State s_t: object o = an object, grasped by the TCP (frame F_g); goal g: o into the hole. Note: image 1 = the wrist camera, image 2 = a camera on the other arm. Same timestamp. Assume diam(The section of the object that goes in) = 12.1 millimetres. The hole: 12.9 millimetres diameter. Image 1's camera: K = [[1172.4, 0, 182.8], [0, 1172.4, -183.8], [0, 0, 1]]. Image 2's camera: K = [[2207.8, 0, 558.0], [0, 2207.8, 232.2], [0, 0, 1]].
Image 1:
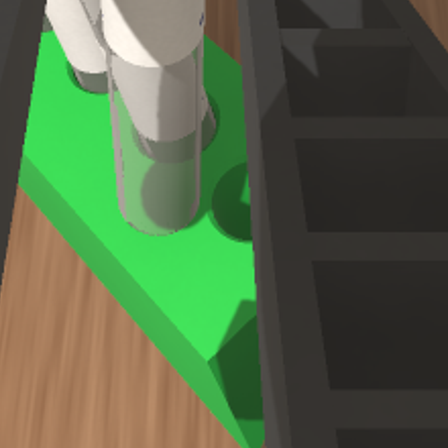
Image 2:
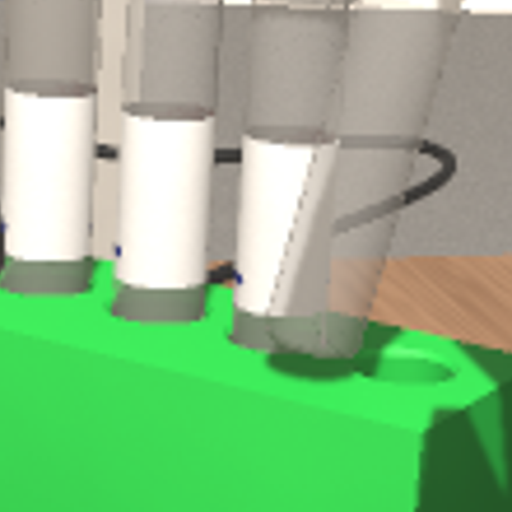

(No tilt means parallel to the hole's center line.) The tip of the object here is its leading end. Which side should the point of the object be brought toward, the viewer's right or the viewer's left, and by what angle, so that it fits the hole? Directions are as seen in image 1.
The viewer's right, 11°
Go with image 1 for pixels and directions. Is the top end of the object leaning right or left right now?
Right
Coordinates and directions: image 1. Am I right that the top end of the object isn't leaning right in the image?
No
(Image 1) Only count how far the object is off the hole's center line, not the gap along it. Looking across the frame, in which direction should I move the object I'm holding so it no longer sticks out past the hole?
To the right.
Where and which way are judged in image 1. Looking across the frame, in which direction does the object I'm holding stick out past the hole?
To the left.
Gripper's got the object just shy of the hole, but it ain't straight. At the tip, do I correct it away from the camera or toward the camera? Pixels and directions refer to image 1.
Toward
